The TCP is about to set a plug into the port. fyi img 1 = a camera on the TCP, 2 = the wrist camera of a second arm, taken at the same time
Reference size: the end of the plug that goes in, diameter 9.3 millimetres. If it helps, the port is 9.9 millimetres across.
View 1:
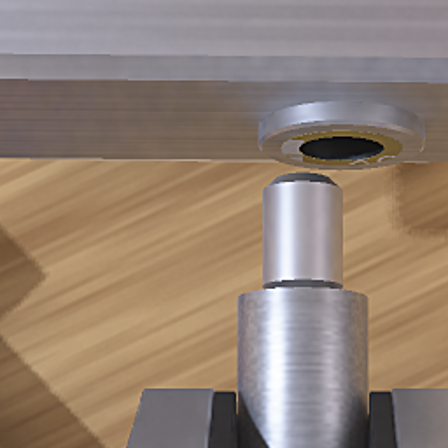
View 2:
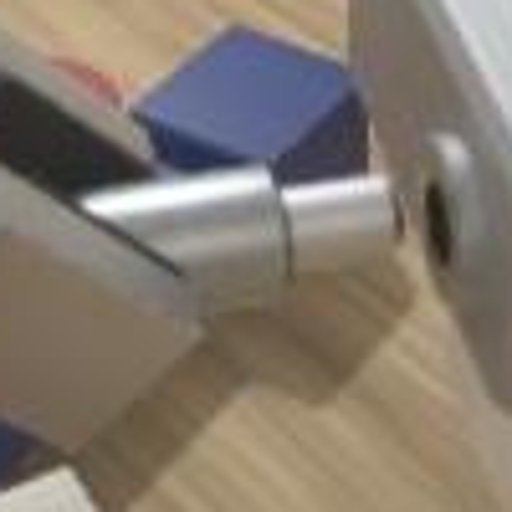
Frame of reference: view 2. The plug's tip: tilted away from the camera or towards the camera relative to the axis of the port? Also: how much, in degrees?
0 degrees

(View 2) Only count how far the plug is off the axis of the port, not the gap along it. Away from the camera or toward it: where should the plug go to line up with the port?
Toward it

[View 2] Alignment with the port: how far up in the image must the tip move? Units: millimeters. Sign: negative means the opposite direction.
-2

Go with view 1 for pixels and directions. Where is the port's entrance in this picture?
[341, 148]

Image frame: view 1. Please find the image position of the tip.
[302, 179]

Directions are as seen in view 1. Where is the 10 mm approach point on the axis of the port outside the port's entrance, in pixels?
[341, 233]

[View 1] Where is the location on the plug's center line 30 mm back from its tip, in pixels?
[302, 437]

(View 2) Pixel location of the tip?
[396, 214]

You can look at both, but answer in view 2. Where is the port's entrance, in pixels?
[437, 224]

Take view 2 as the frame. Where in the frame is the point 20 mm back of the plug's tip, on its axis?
[217, 242]

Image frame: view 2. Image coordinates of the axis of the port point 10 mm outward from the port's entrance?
[347, 238]

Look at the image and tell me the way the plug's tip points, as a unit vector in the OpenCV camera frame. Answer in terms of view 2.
[0.96, -0.16, 0.25]

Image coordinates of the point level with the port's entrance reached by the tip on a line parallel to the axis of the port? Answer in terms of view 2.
[426, 210]

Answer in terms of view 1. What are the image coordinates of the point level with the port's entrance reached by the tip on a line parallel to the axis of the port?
[302, 152]
